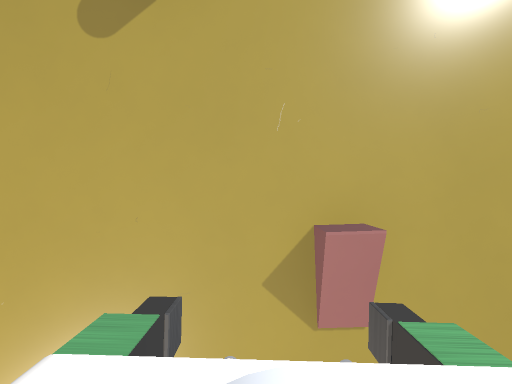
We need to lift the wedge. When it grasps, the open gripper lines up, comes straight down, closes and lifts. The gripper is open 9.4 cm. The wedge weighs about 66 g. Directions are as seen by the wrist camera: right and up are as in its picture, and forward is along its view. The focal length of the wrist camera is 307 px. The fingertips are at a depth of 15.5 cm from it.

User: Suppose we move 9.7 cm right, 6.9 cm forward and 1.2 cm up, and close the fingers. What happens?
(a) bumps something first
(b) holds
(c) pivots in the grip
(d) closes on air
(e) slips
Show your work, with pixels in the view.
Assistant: Open fingertips: (337, 263) and (466, 266)
Their height above the table: 1.7 cm
Way in: a finger hits the wedge at (341, 252).
Answer: a

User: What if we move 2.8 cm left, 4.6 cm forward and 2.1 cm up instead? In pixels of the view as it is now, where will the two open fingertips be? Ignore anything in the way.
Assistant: (155, 258) and (299, 262)

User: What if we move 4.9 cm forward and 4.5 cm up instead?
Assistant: (199, 221) and (341, 225)

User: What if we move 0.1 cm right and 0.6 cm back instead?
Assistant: (180, 324) and (374, 330)

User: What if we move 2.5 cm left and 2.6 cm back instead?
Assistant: (107, 345) and (331, 351)

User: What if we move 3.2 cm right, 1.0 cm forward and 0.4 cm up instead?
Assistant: (245, 303) and (421, 308)

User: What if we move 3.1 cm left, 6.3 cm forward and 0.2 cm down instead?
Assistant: (159, 285) and (292, 289)

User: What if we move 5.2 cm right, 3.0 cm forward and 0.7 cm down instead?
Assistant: (280, 309) and (436, 314)
